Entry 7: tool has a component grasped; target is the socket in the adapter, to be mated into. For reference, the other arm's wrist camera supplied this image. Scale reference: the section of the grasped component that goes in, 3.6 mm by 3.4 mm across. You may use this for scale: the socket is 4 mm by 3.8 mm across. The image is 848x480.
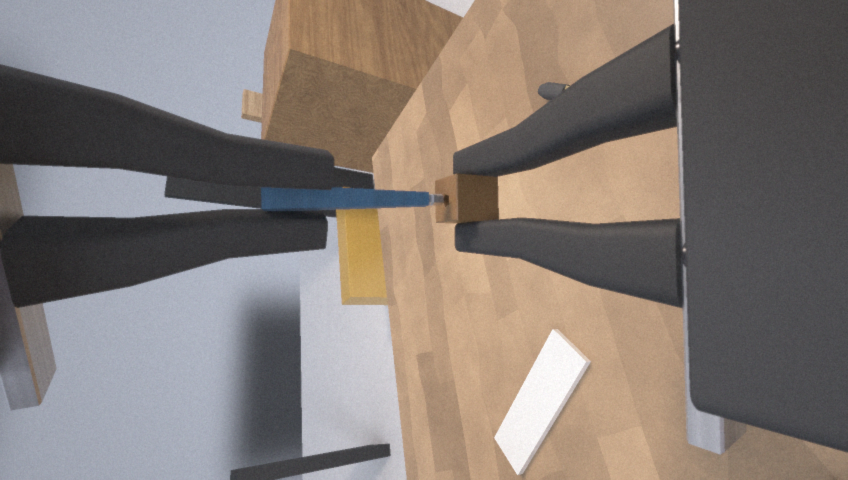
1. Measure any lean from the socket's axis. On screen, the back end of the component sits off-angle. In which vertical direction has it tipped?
Down

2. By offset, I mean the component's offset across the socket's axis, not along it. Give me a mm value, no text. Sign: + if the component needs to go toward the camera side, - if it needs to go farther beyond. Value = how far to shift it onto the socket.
-1.1

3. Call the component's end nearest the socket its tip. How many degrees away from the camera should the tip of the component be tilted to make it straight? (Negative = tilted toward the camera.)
14°
